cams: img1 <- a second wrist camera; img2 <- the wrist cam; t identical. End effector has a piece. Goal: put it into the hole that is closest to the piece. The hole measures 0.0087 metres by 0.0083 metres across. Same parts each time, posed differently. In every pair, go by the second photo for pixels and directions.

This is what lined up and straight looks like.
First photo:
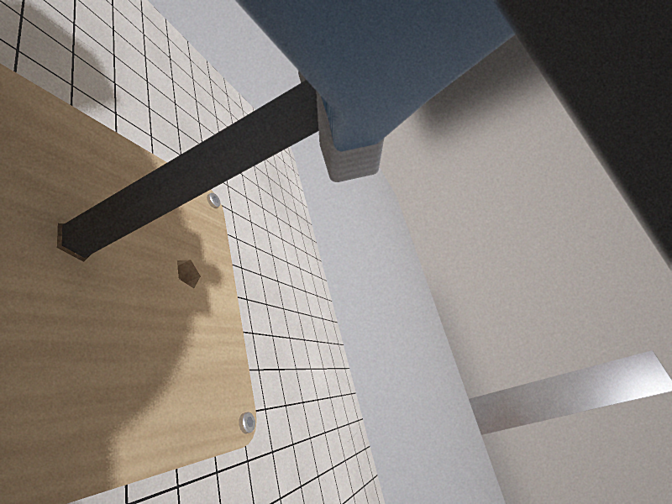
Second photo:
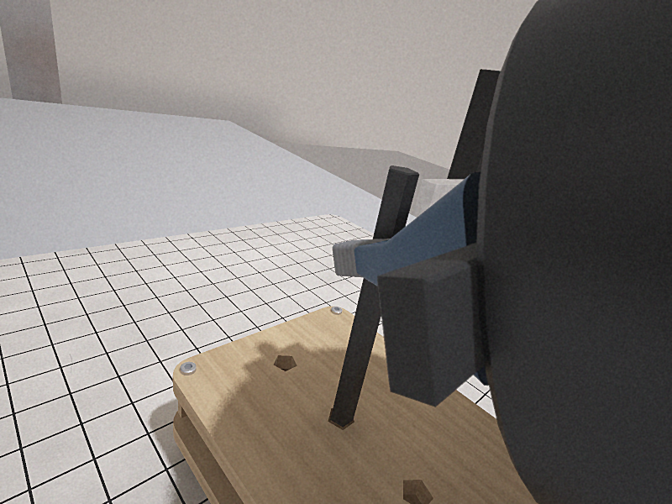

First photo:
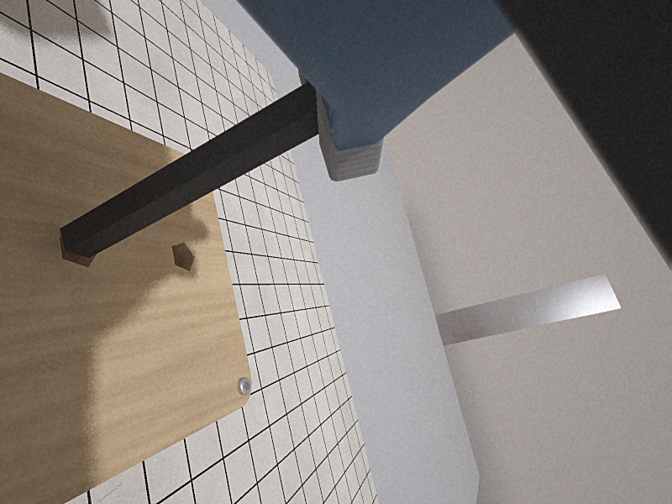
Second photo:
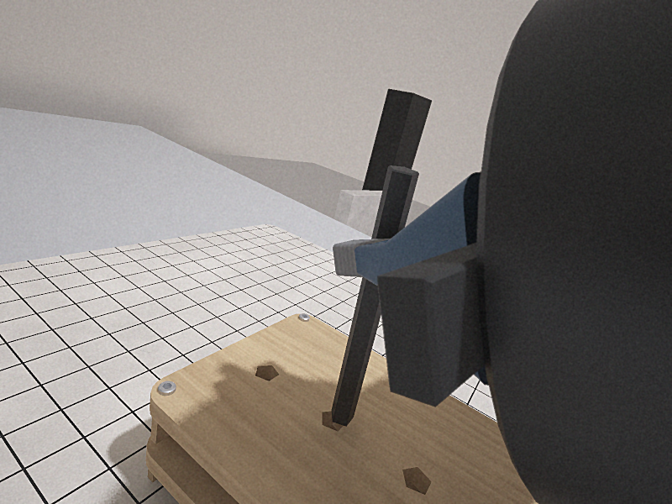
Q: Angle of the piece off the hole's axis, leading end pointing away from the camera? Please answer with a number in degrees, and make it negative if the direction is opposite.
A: 5

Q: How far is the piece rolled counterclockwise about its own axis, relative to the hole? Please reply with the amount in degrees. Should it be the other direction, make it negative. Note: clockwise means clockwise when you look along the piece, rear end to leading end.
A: 3

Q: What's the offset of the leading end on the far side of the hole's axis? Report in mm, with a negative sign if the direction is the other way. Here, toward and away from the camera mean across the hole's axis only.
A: -0.9

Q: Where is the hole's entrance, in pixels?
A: [333, 420]

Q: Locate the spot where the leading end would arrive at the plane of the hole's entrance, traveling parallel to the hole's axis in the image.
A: [339, 424]

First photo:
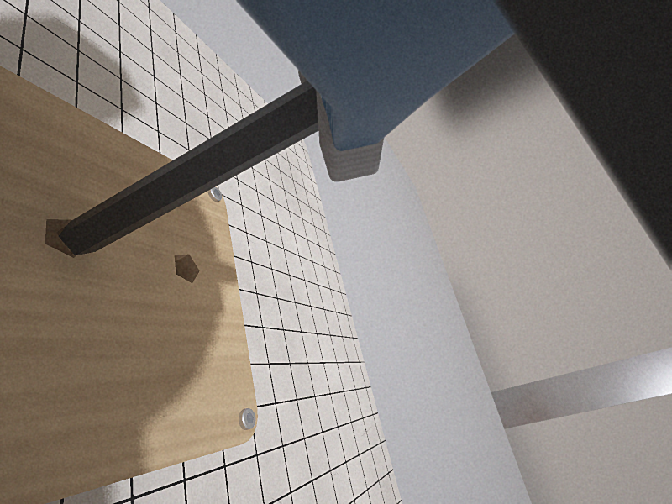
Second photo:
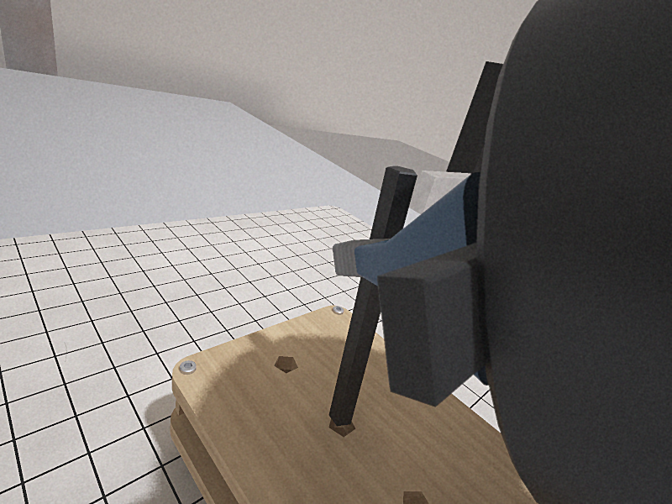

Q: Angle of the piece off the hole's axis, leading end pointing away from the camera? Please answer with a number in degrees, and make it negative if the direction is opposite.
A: -1

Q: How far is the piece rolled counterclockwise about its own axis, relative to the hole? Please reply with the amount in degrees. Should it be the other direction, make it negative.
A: -27

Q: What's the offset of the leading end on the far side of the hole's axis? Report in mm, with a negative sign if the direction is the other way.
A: 1.4

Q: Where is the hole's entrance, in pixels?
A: [341, 424]

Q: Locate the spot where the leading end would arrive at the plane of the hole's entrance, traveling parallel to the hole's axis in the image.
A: [340, 419]
